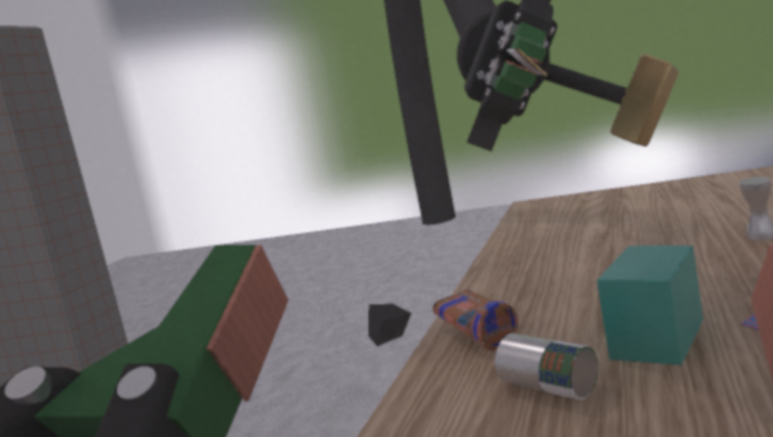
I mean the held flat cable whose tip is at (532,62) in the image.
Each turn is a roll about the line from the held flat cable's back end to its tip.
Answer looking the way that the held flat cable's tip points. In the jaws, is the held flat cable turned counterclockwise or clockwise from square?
counterclockwise
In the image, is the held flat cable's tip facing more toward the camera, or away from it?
toward
